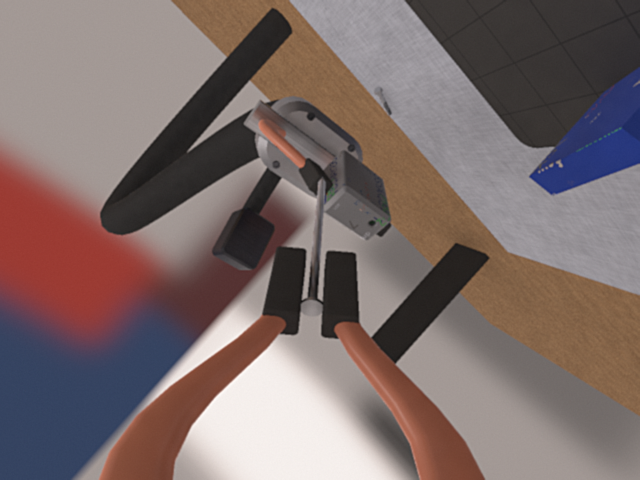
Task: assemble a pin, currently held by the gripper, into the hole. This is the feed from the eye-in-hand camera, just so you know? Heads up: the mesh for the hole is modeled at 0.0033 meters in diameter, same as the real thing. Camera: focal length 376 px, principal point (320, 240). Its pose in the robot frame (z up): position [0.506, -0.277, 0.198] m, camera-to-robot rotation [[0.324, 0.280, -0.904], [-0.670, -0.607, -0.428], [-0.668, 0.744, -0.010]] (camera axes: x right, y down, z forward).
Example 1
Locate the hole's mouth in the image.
(372, 223)
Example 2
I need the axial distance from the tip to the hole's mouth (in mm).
2 mm
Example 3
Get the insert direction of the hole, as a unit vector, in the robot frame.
[-0.86, 0.05, -0.50]
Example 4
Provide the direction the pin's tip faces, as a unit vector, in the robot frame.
[-0.87, 0.00, -0.49]
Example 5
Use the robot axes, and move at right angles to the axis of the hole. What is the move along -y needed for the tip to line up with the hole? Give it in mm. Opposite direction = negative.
33
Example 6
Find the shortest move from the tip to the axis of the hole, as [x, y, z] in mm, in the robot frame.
[-1.4, -32.6, -1.0]
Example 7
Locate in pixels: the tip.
(322, 178)
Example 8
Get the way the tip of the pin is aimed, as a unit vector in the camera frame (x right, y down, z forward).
[0.04, -0.61, 0.79]
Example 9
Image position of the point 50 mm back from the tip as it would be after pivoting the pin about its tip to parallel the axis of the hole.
(320, 266)
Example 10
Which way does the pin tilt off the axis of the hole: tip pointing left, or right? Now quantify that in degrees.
right, 1°
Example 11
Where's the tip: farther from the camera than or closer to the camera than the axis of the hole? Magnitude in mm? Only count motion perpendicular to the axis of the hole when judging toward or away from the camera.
closer, 26 mm
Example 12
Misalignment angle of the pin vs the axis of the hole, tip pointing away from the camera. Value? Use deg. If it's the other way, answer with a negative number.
3
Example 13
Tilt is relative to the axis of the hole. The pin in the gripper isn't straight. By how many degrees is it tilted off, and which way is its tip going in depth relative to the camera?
3°, tip away from the camera
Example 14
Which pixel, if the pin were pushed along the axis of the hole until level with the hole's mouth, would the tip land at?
(322, 175)
